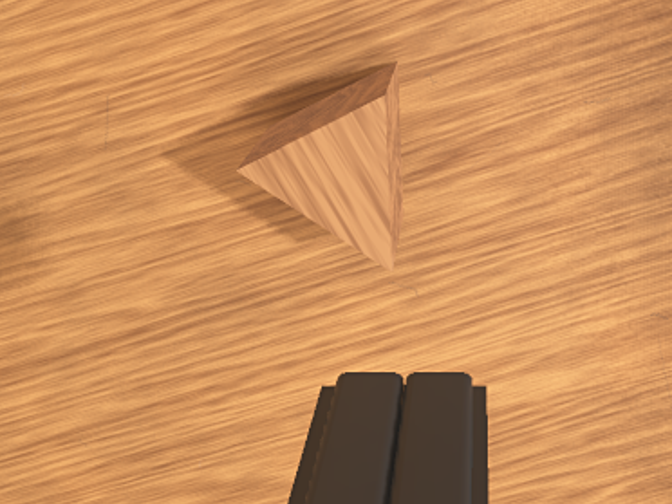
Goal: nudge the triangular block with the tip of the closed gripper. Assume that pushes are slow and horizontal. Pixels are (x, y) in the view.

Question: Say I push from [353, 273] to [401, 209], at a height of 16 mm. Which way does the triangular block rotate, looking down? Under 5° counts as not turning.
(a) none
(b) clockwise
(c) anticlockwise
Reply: c
